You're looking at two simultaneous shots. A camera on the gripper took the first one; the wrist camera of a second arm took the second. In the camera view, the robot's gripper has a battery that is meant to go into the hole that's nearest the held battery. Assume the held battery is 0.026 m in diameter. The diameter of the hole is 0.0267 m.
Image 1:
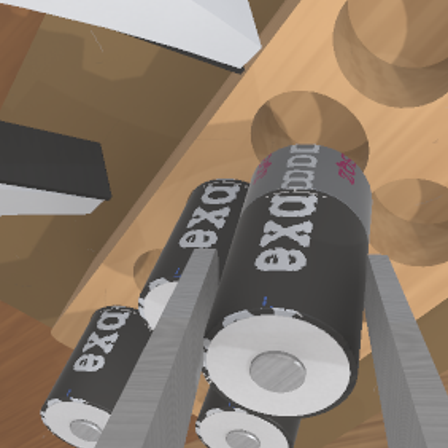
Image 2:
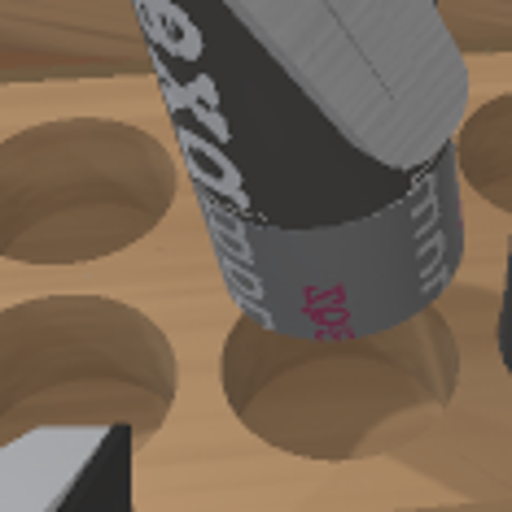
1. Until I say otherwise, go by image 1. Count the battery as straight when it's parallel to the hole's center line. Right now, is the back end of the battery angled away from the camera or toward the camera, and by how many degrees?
Toward the camera, 6 degrees
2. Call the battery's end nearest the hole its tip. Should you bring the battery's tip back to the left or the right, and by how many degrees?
The right, 4°
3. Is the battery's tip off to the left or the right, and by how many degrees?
The left, 4°
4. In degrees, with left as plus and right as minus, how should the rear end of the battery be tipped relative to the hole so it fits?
+4°
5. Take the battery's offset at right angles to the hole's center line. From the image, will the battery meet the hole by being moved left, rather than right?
Yes
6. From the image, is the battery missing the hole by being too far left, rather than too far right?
No
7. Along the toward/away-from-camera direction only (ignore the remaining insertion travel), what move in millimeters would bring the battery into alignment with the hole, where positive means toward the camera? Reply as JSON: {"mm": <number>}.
{"mm": 2.5}
